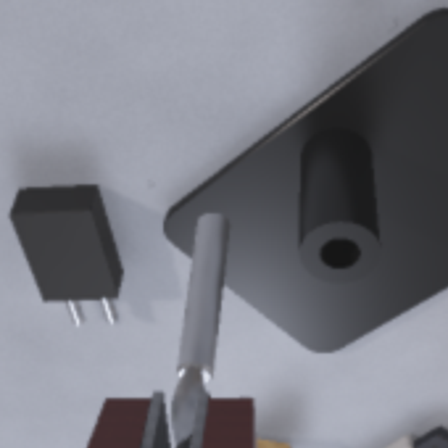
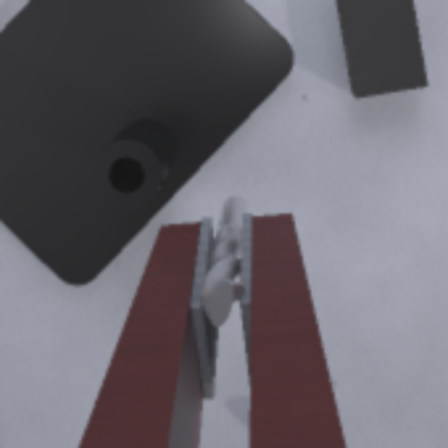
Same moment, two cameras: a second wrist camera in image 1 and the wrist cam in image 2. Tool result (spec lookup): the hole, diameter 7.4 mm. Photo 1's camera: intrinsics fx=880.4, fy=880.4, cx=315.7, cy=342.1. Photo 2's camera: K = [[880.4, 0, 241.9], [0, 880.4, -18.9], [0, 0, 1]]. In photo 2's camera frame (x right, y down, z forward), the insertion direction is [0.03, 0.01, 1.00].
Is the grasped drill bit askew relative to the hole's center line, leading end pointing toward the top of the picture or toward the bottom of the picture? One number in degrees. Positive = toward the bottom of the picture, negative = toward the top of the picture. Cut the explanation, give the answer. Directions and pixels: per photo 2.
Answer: 5

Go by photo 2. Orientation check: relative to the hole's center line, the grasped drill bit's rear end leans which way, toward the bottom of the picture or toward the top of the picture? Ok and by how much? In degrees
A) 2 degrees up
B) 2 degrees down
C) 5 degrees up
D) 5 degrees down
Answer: C

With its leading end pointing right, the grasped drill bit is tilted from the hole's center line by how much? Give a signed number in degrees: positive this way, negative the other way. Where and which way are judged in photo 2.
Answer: -1

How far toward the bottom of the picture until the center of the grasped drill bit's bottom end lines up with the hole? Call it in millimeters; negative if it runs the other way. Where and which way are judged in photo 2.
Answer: -6

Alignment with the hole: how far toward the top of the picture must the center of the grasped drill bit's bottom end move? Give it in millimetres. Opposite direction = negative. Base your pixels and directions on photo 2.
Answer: 6

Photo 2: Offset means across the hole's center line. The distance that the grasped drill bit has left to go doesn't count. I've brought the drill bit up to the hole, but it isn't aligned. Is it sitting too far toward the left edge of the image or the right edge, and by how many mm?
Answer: The right edge, 23 mm

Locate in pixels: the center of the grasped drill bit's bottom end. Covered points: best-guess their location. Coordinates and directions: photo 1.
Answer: [214, 222]

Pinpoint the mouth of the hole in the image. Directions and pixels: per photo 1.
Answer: [340, 253]

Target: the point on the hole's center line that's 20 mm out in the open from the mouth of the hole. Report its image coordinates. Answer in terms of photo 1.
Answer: [343, 334]

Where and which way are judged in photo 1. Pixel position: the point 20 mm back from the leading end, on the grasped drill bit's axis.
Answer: [202, 312]

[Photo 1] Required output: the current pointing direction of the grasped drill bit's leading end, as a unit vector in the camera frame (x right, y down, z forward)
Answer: [0.02, -0.79, 0.62]

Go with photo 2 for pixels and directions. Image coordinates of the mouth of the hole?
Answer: [126, 175]

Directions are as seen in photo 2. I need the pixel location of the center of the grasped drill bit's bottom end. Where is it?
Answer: [235, 209]

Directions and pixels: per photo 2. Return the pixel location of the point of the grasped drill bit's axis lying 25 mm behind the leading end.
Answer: [232, 232]

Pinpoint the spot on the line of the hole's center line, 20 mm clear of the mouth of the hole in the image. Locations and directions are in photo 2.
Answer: [108, 198]

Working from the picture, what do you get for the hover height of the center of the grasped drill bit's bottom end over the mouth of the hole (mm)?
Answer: 2

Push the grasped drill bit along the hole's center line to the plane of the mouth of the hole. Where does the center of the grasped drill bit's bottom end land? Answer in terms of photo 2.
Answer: [236, 207]

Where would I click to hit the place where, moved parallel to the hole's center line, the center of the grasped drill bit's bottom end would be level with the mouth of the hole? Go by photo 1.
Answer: [214, 215]

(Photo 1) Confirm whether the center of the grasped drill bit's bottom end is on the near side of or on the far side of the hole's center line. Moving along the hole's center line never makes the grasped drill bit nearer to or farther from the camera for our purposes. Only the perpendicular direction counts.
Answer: near side

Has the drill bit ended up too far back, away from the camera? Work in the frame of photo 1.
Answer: No
